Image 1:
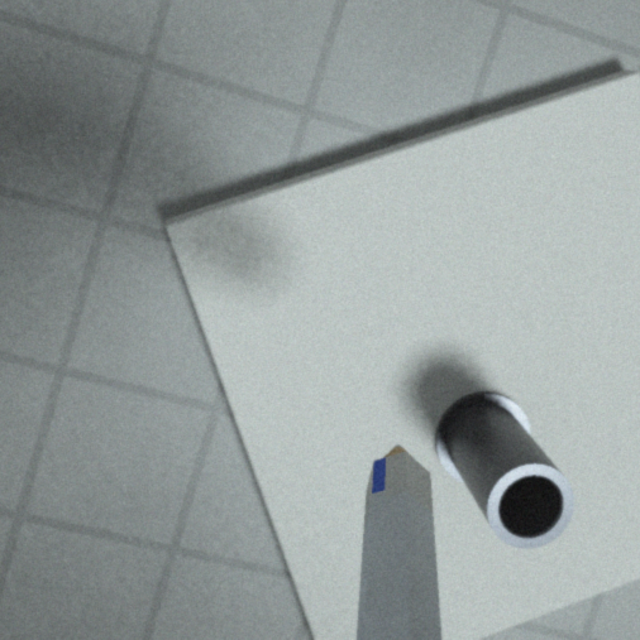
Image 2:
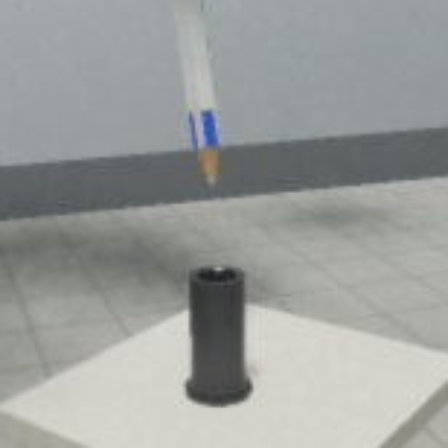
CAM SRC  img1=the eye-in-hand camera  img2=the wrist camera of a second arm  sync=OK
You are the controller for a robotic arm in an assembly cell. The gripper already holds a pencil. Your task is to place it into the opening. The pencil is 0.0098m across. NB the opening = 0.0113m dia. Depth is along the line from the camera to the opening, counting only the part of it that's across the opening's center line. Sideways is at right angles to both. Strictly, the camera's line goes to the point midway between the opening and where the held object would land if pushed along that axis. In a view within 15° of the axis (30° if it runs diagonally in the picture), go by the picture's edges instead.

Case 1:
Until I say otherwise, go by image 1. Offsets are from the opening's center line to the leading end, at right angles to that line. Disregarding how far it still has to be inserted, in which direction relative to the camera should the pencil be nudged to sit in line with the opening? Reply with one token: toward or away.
away
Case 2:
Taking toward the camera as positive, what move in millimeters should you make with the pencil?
-30.5 mm
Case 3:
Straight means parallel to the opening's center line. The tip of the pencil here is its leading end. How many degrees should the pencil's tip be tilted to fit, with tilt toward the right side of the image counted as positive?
-9.4°
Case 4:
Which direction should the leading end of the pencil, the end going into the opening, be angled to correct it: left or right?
left
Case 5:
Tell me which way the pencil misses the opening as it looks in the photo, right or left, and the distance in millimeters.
Left, 13.8 millimeters
